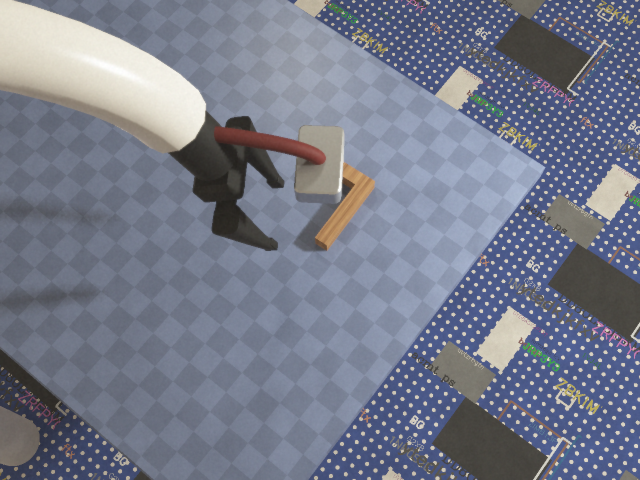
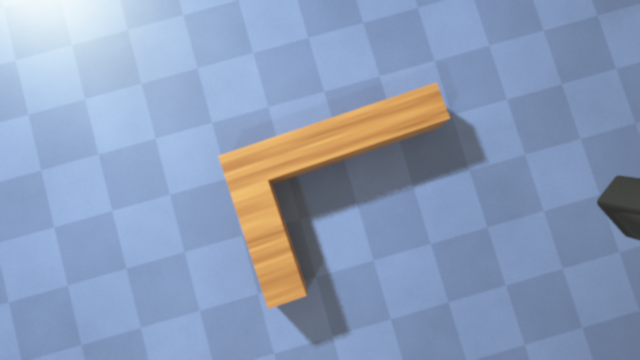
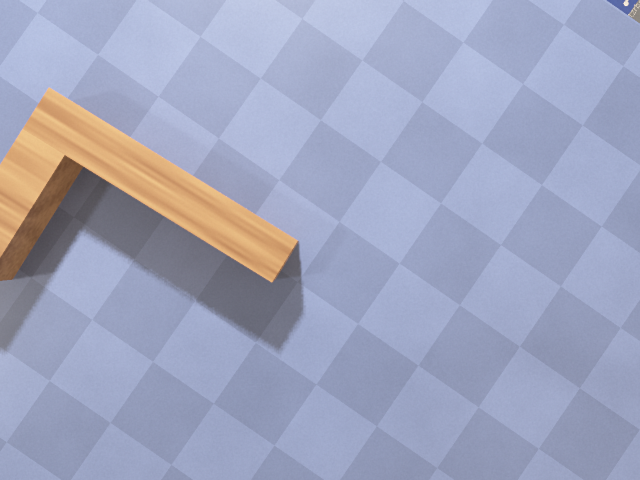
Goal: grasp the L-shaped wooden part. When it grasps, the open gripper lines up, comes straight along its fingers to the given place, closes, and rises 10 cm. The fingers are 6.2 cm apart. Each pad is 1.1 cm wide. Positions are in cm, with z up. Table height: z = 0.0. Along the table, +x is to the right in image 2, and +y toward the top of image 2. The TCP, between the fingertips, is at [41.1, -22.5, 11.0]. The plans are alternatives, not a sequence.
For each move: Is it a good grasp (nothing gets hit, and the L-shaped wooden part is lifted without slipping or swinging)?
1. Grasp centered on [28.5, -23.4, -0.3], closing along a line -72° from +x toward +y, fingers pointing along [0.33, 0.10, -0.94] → No
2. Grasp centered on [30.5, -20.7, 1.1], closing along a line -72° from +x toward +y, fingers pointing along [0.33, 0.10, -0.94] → Yes
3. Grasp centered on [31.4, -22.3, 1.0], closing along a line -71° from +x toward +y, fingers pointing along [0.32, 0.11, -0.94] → Yes
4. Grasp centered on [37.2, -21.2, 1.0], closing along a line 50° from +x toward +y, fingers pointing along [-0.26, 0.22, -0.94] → No
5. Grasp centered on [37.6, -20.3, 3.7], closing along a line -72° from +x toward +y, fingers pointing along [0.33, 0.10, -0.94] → No
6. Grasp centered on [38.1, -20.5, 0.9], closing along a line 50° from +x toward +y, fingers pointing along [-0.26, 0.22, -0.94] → No
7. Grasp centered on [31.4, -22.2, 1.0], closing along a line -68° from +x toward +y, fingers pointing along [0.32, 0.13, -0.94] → Yes
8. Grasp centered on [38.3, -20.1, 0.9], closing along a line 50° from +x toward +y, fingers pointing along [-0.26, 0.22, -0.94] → No
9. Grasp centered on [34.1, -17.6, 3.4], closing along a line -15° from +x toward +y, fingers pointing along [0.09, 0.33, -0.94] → No
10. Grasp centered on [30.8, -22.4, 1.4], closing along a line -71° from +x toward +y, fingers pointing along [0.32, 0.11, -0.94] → Yes
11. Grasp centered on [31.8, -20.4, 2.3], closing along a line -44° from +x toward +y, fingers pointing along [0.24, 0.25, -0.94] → No
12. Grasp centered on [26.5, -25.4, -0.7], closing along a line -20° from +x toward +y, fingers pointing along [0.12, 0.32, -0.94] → No
